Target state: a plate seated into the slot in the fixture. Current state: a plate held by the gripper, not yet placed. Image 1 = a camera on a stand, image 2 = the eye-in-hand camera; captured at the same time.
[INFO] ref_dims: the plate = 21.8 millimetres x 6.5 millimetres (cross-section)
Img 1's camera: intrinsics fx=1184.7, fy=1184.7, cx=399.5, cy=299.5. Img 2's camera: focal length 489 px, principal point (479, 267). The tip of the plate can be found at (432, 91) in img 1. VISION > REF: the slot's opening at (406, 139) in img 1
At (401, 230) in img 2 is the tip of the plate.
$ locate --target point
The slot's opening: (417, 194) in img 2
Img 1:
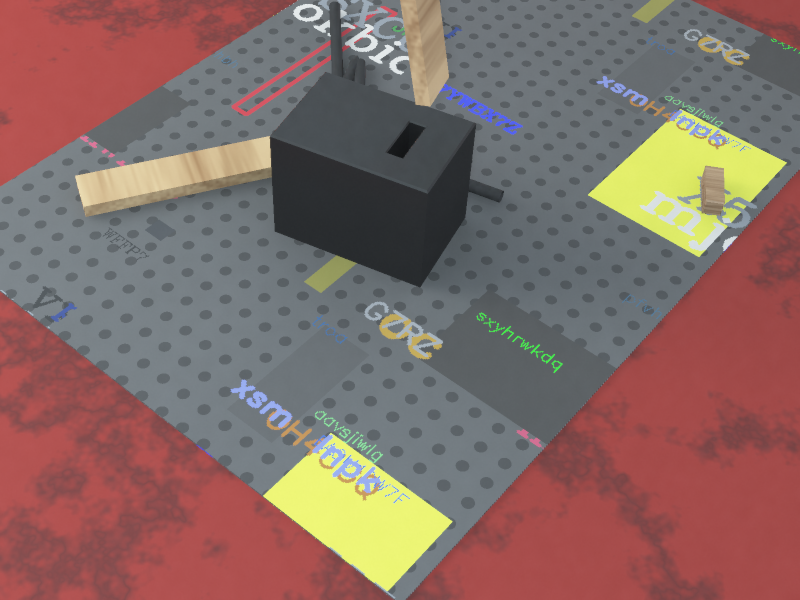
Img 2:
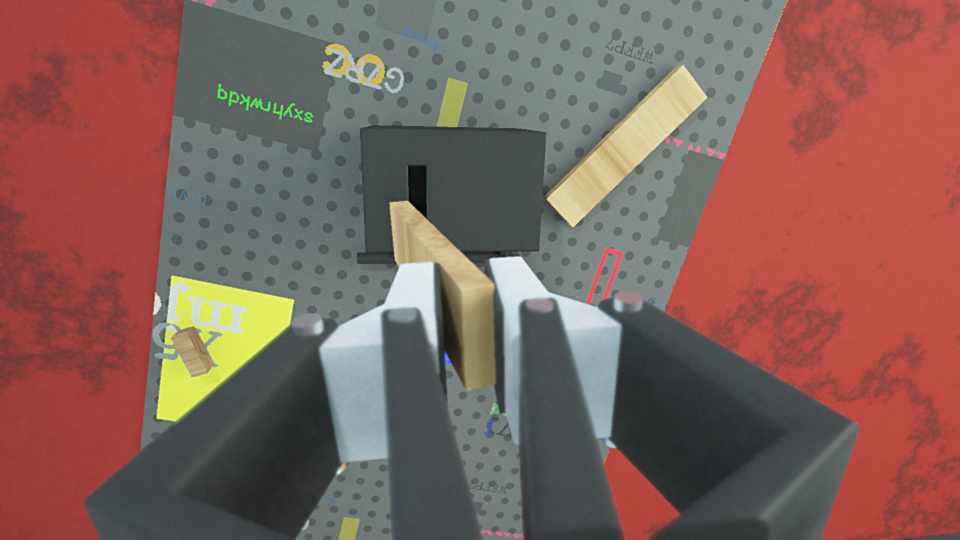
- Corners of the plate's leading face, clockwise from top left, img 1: (434, 75), (449, 77), (430, 106), (415, 105)
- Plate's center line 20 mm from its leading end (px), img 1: (427, 49)
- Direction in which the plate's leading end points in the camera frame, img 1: [0.13, 0.72, 0.68]
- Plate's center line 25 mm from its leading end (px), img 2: (413, 247)
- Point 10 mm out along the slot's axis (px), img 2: (417, 198)
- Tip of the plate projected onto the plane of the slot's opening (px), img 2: (402, 219)
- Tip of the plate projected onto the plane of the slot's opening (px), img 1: (429, 129)

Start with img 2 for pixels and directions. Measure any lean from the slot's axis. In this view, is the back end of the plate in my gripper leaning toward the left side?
No

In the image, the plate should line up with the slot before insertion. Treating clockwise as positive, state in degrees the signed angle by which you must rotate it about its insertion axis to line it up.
+4°

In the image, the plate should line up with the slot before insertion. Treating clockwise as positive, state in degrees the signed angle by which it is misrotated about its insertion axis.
-4°

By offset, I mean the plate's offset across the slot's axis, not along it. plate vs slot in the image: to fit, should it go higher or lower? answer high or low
high

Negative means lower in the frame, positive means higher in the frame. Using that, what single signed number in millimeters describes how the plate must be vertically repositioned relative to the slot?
+10.2 mm

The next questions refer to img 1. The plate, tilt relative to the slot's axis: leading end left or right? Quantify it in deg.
10° right

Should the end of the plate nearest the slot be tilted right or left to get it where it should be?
left
